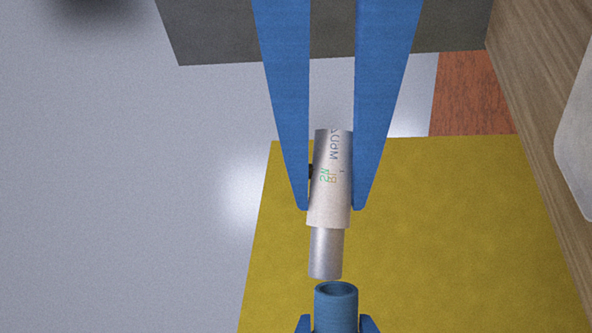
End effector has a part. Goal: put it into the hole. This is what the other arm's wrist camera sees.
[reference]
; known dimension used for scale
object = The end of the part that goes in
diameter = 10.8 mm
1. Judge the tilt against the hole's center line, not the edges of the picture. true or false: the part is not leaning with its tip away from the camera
true
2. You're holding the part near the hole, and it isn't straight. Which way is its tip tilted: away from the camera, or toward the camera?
toward
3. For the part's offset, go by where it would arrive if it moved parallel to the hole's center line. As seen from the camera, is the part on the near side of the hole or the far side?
near
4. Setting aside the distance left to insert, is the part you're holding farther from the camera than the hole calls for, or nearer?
Nearer
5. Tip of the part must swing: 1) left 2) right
2
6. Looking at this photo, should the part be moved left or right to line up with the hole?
It should be moved right.
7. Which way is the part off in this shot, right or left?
It's off to the left.
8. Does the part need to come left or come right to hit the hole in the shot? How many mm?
Right, 3.8 mm
